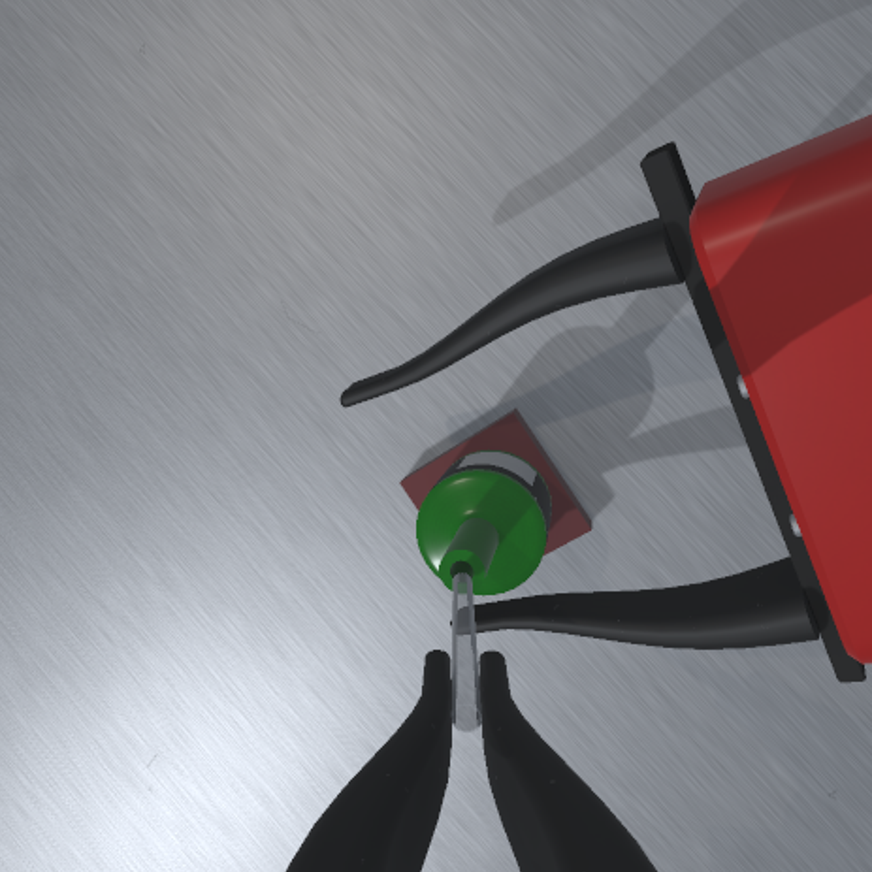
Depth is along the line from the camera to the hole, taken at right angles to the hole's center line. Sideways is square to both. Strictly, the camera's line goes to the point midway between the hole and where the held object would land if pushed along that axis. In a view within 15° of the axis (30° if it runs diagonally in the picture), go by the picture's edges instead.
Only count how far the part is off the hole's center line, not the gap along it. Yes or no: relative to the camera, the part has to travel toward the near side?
Yes
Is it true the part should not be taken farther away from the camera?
Yes
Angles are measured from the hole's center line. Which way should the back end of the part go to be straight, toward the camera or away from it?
Away from the camera, by 6.6°.
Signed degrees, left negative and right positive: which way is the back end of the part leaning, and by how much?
+6.9°
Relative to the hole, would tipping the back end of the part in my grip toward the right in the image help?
No
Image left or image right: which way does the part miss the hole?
Image right
